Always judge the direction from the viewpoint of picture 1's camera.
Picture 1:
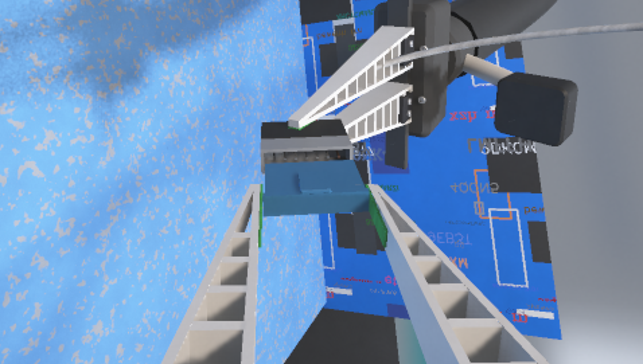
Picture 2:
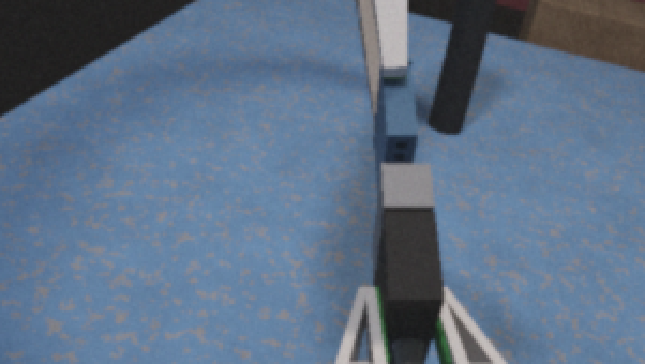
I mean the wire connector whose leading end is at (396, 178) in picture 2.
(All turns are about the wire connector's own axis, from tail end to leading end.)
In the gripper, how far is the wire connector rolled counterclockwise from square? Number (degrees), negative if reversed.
3

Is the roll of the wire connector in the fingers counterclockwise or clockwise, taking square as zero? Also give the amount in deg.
counterclockwise, 3°
